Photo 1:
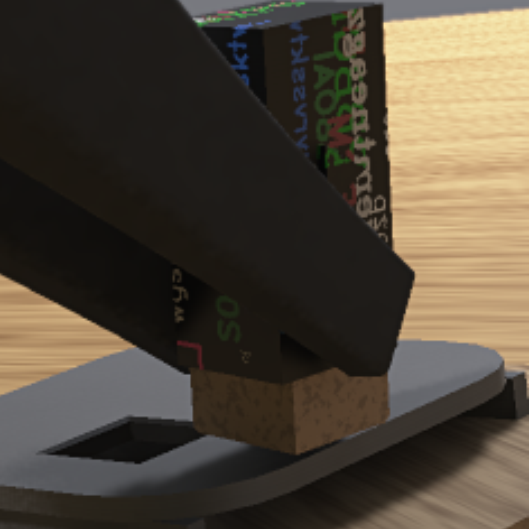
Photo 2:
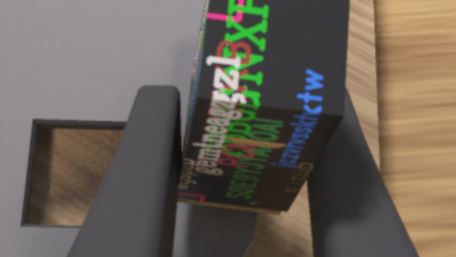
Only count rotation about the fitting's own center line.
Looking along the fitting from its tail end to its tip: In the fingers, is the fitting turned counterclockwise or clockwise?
Clockwise
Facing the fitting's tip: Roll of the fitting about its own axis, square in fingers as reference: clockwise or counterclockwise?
Counterclockwise
